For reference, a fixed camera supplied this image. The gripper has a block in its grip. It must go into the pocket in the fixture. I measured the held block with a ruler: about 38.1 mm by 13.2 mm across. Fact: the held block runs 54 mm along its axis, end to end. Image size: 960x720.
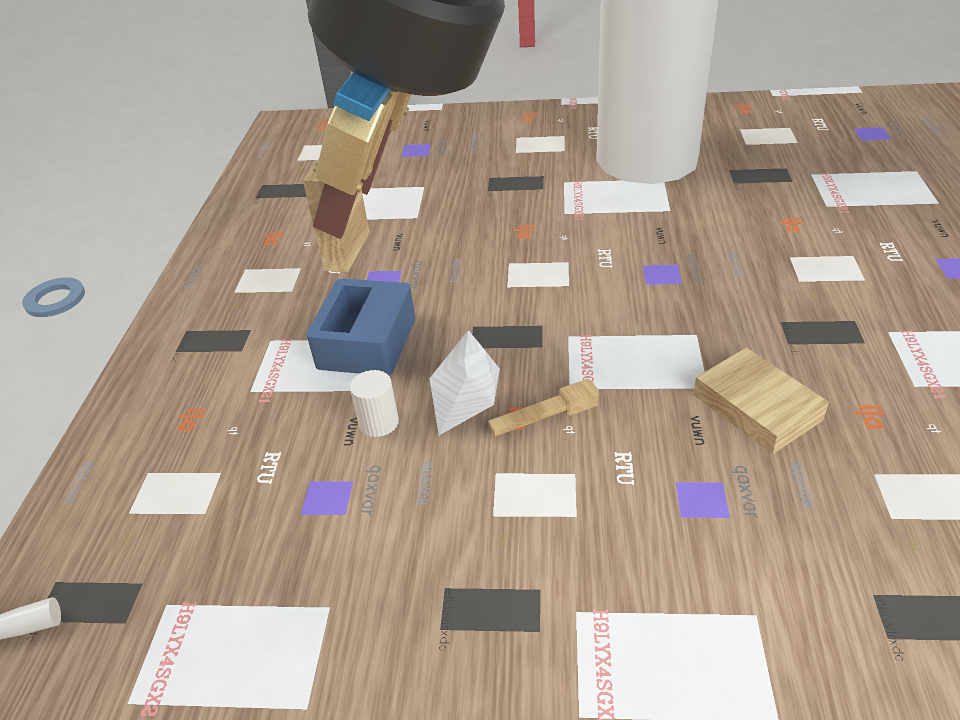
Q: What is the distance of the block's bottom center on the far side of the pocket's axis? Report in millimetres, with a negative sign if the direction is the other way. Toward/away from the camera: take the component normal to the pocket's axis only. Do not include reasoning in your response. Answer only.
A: -6.7

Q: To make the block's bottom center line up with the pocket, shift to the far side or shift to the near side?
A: far side

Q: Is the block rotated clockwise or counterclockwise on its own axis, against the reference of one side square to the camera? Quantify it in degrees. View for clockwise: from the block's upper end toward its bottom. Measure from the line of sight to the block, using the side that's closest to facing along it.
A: clockwise, 25°

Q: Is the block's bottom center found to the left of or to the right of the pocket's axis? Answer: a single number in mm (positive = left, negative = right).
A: -7.6

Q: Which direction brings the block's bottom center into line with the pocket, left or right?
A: left
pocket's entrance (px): (346, 308)
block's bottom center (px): (347, 251)
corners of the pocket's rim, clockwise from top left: (343, 285), (372, 287), (349, 333), (319, 330)
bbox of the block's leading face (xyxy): [324, 231, 369, 272]
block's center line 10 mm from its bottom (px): (344, 236)
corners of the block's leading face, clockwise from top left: (347, 231), (369, 233), (348, 272), (324, 271)
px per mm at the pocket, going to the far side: 1.0
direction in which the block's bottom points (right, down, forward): [0.07, 0.75, 0.66]
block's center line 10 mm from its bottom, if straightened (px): (344, 236)
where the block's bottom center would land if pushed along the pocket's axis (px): (360, 312)
